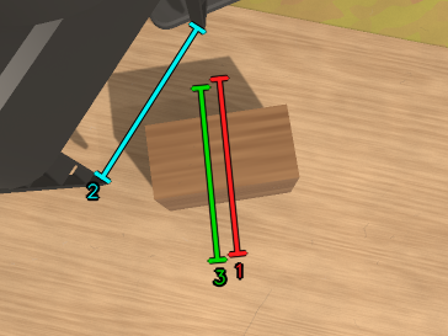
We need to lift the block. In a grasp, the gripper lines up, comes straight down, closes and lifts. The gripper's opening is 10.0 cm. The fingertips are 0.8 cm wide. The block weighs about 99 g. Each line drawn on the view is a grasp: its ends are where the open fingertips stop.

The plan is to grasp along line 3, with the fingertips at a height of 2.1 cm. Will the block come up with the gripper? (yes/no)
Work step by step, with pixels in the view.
Open fingertips: [200, 87] and [217, 260]
Way in: clear.
The fingers overlap it by 3.8 cm from their tips.
Width at the pads: 3.8 cm
Once gripped, the pads press on it head-on.
Weight: about 99 g
Center of mass: [223, 161], 0.9 cm horizontally from the middle of where it's gripped
The pads can hold that.
Answer: yes
